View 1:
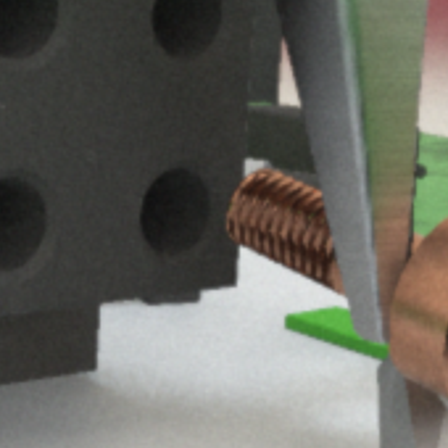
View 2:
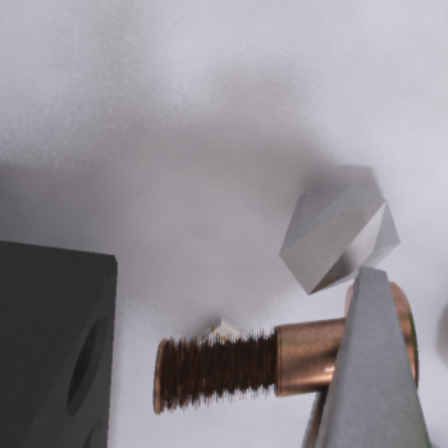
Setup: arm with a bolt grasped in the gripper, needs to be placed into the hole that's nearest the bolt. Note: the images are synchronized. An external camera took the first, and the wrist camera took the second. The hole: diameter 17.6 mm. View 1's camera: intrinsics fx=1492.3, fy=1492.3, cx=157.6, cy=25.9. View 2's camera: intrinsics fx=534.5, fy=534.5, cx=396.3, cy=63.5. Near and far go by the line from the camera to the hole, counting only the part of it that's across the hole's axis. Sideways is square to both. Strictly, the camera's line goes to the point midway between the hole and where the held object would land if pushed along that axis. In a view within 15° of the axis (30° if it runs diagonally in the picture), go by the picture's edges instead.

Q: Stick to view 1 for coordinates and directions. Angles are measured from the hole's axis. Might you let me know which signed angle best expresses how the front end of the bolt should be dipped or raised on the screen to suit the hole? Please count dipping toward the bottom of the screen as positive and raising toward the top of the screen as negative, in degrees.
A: +7°
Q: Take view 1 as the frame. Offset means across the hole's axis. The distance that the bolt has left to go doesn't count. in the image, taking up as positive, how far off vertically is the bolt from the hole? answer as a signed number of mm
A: +5.1 mm
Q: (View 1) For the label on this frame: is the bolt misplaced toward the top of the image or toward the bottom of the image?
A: Top
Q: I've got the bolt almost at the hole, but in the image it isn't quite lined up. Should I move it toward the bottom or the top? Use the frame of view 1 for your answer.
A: bottom
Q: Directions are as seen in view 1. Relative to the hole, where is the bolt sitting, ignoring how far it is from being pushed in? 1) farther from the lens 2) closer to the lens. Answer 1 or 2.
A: 1
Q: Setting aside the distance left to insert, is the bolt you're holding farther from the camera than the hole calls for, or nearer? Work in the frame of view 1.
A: Farther
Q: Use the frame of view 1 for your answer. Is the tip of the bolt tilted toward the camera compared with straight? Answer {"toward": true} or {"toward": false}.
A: {"toward": true}
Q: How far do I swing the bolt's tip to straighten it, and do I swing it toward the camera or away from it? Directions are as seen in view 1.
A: 9°, away from the camera
